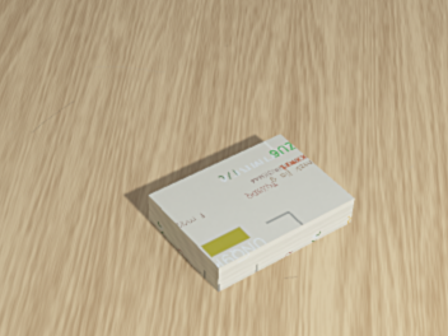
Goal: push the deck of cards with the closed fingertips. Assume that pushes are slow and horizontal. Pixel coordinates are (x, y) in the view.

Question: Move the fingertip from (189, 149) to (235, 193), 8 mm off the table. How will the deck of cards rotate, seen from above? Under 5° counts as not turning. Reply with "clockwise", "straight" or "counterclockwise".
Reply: straight
